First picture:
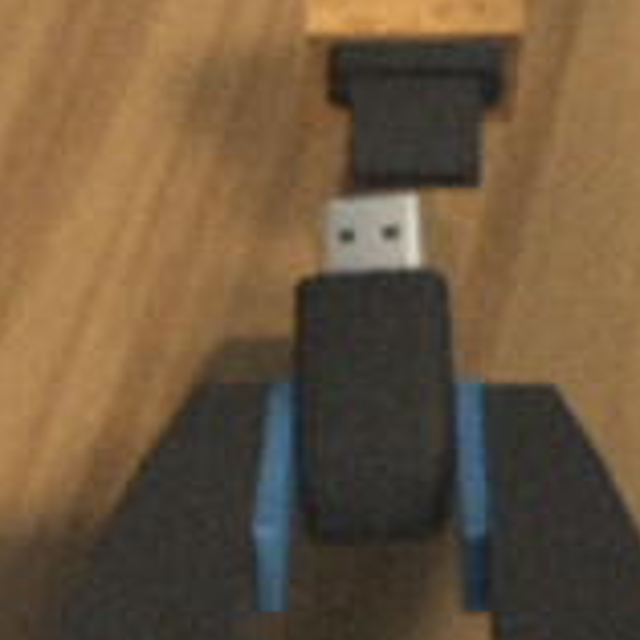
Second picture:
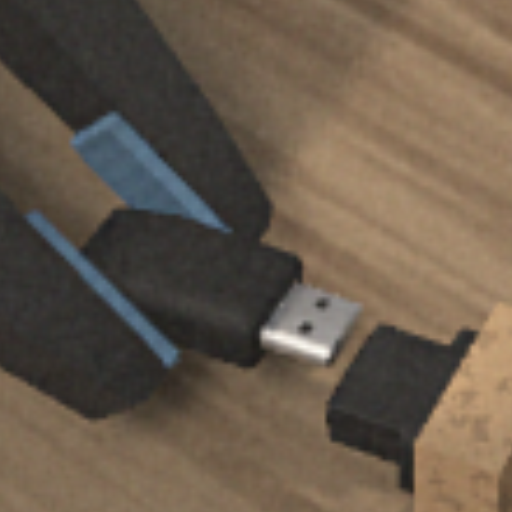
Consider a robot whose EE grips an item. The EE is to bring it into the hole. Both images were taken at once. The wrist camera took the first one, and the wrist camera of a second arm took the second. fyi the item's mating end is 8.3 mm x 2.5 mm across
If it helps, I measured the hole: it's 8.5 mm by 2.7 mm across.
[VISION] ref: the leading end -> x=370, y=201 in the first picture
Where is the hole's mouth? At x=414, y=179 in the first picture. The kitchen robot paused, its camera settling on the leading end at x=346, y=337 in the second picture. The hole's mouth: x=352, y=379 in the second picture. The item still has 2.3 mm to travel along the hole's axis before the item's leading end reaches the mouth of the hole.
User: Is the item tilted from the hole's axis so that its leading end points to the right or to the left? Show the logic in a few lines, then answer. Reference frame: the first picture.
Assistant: Leading end at x=370, y=201
20 mm back along its center line: x=374, y=454
If it were straight, that would be at x=367, y=457
The difference has a component of 7.8 px to the right
At about 13.35 px/mm, that's 7.8 / 13.35 = 0.6 mm
Its back end leans asin(0.6 / 20) = 2° that way, so its leading end points to the left
Final answer: left
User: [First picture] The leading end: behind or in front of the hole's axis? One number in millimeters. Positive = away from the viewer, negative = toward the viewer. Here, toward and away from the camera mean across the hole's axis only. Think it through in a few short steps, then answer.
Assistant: The first picture: leading end at x=370, y=201, hole at x=414, y=179
The second picture: leading end at x=346, y=337, hole at x=352, y=379
Let g be the gap along the axis, d the offset away from the first picture's camera, and s the offset to the right in the first picture
s ≈ -3.6 mm
In the first picture it looks 1.8 mm out along the axis: 0.93 g + 0.36 d = 1.8
In the second picture it looks 1.8 mm out along the axis: 0.95 g - 0.24 d + 0.18 s = 1.8
Solving: g = 2.3 mm, d = -1.0 mm
Final answer: -1.0
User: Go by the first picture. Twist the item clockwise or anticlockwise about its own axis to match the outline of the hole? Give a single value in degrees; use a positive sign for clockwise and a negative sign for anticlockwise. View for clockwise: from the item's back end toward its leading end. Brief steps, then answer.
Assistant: Across its leading end, its midline runs from x=320, y=204 to x=420, y=197
Matched to the hole, that would run from x=320, y=202 to x=420, y=199
So it's rolled about 5° anticlockwise
Final answer: +5
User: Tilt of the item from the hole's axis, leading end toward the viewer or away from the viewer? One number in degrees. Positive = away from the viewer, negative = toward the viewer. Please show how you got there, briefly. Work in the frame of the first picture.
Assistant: If it were straight, the item would be seen about 69° from end-on
It's seen about 67° from end-on
Its back end leans 69 - 67 = 2° toward the viewer, so its leading end points away from the viewer
Final answer: +2
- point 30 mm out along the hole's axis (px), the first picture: x=415, y=570
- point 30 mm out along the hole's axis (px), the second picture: x=65, y=280
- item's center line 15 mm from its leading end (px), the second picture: x=199, y=286
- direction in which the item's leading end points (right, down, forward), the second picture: [0.93, 0.30, -0.21]
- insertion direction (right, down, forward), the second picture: [0.92, 0.29, -0.26]
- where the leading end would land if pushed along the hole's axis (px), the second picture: x=369, y=345
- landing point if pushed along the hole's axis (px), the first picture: x=370, y=174
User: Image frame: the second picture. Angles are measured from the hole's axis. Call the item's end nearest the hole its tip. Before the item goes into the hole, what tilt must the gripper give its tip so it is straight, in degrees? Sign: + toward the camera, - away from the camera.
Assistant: +3°
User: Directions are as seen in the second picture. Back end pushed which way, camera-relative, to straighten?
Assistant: Away from the camera.
